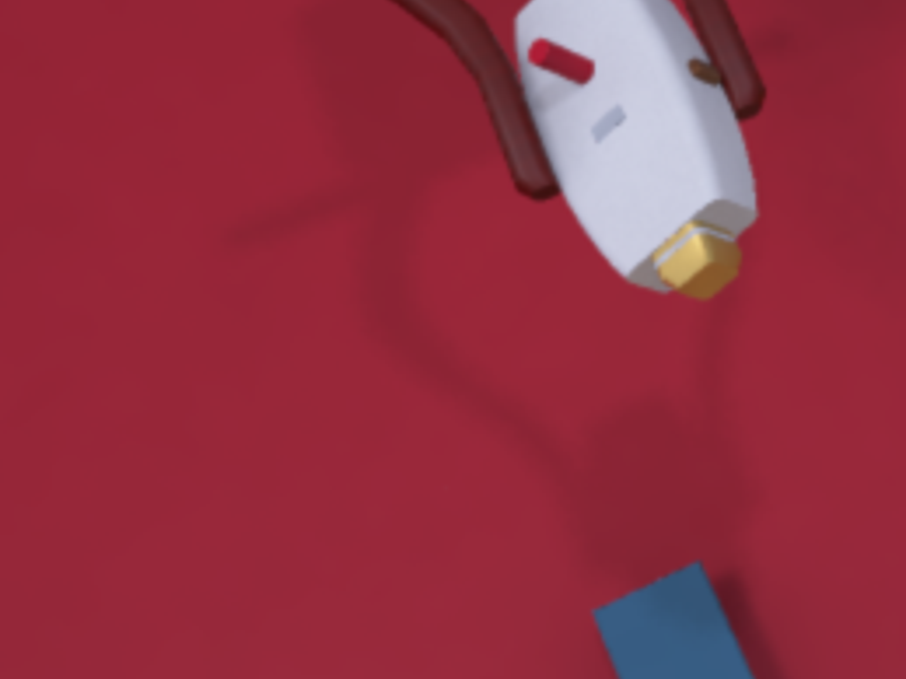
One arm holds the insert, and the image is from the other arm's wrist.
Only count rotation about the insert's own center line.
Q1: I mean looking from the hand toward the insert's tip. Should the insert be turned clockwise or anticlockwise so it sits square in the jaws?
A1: Anticlockwise
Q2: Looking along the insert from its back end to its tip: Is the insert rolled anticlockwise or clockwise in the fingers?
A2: Clockwise
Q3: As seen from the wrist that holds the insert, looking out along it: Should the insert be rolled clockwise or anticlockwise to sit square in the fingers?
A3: Anticlockwise
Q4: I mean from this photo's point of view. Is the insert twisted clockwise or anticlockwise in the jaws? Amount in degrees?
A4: Anticlockwise, 30 degrees
